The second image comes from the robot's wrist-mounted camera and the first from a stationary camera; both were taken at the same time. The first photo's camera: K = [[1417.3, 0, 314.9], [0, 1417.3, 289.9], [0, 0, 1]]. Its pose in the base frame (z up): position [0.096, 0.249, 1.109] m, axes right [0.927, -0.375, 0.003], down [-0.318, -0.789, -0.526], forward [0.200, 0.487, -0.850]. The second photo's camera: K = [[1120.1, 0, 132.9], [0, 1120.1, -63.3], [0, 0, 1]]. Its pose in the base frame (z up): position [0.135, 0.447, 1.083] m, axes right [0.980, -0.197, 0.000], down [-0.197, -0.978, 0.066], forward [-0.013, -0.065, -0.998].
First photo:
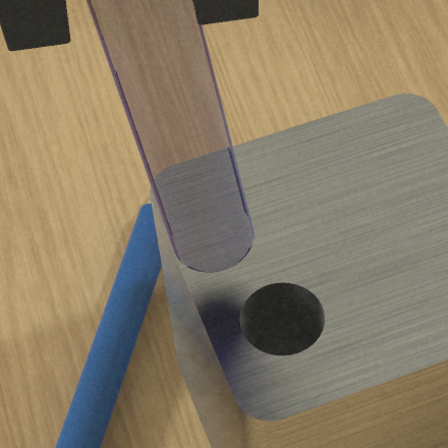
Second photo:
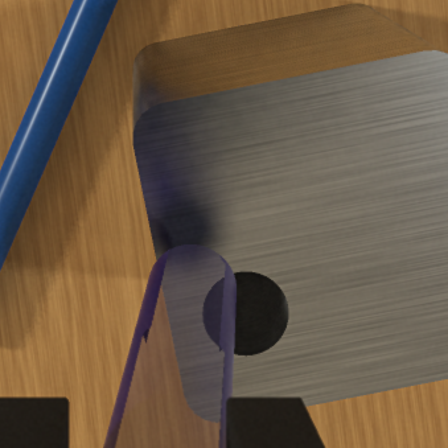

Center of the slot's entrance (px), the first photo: [282, 318]
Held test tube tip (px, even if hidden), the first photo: [214, 240]
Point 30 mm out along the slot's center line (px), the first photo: [279, 221]
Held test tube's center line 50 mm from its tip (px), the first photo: [154, 43]
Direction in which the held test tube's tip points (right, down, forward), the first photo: [0.11, 0.52, 0.85]
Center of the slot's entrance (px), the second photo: [245, 313]
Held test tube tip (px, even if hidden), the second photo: [192, 285]
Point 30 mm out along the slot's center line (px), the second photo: [266, 396]
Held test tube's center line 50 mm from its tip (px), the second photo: [168, 440]
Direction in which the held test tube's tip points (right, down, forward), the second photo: [0.11, -0.05, 0.99]
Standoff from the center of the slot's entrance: 12.8 mm
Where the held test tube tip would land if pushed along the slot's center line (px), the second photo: [188, 257]
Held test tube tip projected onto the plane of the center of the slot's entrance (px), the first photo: [218, 280]

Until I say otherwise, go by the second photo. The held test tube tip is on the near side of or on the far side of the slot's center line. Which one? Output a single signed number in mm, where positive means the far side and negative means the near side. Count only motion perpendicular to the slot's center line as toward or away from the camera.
-11.5

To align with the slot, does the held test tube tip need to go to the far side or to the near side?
Far side

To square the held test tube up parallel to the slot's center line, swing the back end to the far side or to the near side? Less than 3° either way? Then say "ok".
ok

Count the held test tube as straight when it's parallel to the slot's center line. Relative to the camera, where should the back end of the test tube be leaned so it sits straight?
Away from the camera

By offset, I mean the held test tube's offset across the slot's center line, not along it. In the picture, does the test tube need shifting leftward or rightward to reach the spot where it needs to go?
It needs shifting rightward.

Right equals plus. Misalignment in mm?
-7.7 mm

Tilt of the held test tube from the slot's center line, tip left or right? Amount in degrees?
Right, 6°

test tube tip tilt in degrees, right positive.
6
